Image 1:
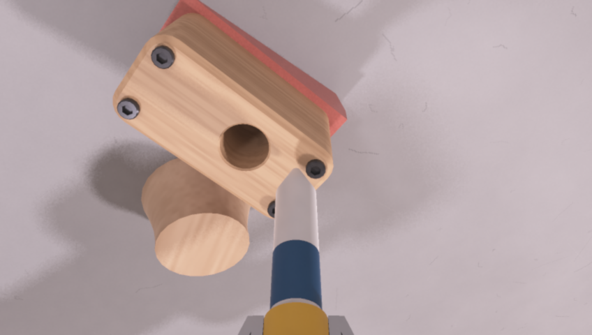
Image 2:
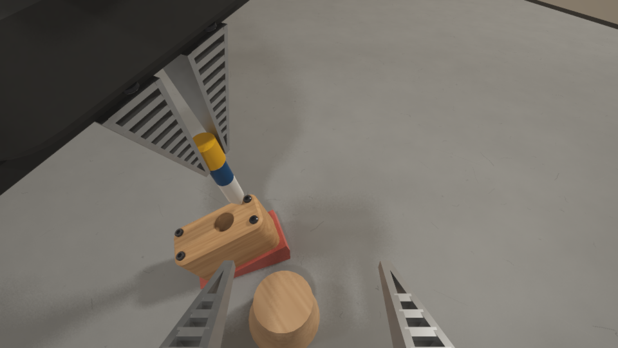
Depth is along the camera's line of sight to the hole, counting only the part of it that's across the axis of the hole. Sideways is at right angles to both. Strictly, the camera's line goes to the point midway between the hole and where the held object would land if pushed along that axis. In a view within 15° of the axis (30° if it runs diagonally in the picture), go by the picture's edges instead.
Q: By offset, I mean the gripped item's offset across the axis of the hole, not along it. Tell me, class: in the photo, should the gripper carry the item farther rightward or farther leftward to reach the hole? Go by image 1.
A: It should carry it farther leftward.

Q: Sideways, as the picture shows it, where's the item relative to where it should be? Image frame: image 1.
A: Too far right

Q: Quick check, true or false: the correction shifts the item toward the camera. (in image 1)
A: True

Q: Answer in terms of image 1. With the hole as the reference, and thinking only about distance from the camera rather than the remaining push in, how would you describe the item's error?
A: Further from the camera than the target

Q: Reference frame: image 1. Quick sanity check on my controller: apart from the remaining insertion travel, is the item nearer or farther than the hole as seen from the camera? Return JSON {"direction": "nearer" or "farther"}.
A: {"direction": "farther"}

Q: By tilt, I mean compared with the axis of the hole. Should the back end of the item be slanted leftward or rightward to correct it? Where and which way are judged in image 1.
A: It should be slanted leftward.

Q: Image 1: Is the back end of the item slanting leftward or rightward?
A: It slants rightward.

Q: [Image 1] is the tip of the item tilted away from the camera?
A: no

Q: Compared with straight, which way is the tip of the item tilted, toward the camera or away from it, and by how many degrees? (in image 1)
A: Toward the camera, 10°

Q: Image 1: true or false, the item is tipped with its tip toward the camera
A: true
